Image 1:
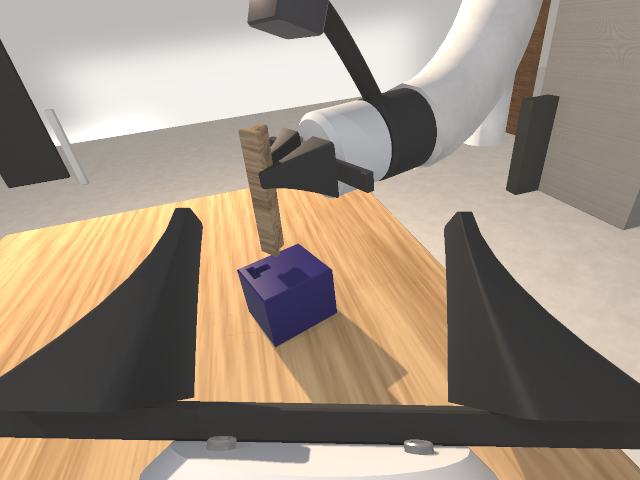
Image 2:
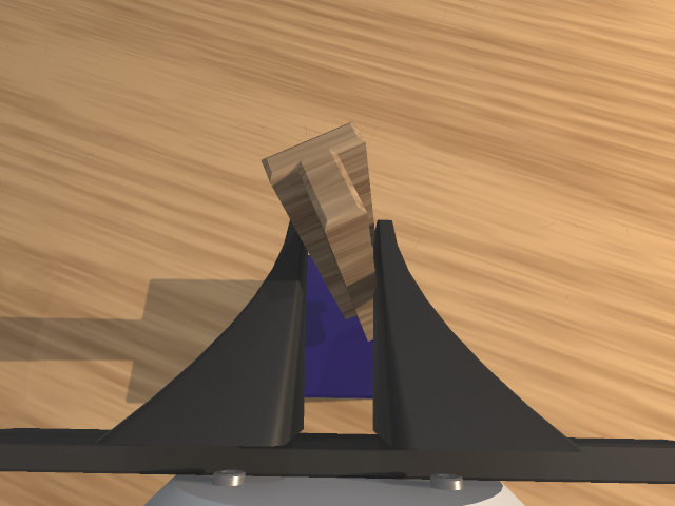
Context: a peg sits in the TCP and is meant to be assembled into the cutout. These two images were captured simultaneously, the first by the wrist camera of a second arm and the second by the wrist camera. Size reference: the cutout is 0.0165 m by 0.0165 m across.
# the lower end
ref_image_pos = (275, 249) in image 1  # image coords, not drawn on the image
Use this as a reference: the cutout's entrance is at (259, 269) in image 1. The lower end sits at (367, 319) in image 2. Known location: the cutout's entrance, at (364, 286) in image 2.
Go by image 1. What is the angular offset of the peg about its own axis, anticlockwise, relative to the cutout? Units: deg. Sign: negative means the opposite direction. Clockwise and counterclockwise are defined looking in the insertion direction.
23
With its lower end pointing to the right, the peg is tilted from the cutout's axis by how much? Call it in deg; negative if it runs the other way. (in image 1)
-2
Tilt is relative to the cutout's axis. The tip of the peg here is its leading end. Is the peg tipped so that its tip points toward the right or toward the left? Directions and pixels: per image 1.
Its tip points toward the left.
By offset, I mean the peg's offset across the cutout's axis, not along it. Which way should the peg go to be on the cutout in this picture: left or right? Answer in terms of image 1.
left
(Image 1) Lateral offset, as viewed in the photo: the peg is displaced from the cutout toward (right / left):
Right
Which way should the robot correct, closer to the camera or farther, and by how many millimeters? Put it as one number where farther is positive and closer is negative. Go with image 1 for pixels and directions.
-5.9 mm
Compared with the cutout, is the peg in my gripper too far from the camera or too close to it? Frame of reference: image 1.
It's too far from the camera.
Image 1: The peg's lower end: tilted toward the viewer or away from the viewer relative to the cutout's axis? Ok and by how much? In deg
7° away
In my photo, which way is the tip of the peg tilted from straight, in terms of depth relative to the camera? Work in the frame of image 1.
Away from the camera
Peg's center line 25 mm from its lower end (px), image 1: (271, 224)
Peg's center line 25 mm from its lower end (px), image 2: (363, 304)
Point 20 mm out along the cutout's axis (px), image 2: (367, 271)
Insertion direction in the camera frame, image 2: [0.00, 0.36, 0.93]
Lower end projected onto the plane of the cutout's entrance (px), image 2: (365, 325)
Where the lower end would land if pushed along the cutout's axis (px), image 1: (277, 261)
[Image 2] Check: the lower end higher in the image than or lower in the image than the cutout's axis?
Lower
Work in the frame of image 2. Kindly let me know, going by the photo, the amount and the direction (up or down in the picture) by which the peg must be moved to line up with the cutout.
Up, 16.9 mm
